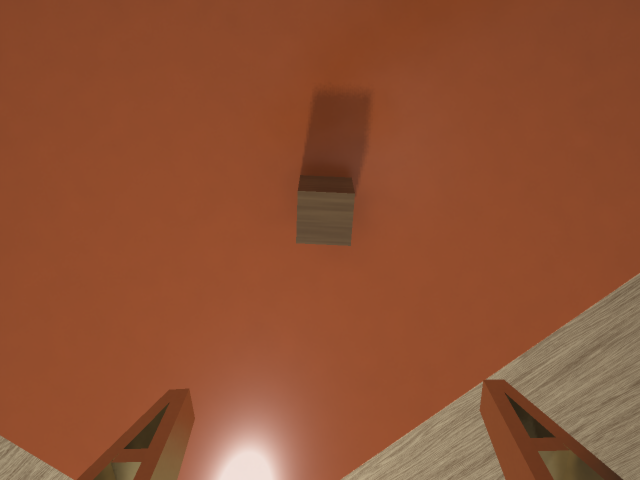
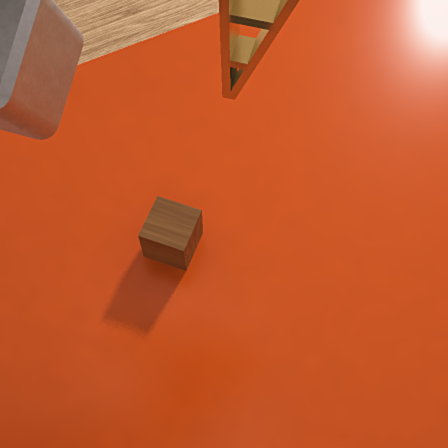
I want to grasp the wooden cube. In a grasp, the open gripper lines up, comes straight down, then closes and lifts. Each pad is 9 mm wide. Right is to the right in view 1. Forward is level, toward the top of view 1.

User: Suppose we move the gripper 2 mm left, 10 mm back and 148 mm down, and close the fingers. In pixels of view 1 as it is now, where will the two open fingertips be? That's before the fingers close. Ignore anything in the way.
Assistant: (259, 220) and (390, 216)

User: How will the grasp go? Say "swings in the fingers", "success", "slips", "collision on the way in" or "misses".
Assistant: success

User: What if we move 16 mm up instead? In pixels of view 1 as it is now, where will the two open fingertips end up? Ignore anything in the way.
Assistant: (173, 456) and (504, 447)

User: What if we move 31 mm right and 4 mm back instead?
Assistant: (320, 416) and (607, 408)

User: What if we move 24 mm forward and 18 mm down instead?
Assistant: (200, 281) and (471, 272)

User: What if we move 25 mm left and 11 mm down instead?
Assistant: (109, 374) and (374, 366)

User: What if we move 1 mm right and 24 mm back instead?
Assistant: (206, 473) and (473, 466)

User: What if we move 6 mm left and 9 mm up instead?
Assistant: (156, 432) and (468, 423)
